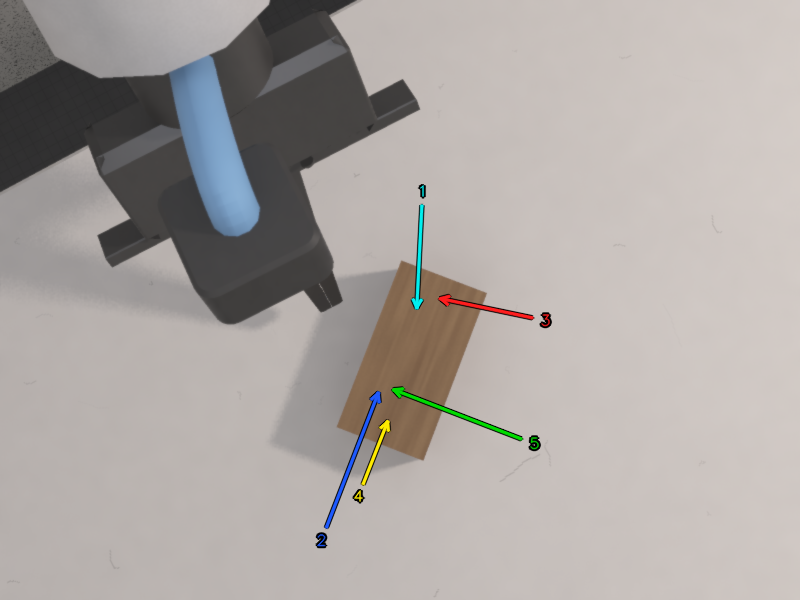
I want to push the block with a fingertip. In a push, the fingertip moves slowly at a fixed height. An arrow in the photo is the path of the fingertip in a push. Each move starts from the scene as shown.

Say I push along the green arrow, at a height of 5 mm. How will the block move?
It slides, and turns clockwise by about 45° (seen from above).

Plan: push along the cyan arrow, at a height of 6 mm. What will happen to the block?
It slides along with almost no turn.

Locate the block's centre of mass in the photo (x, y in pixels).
[412, 361]
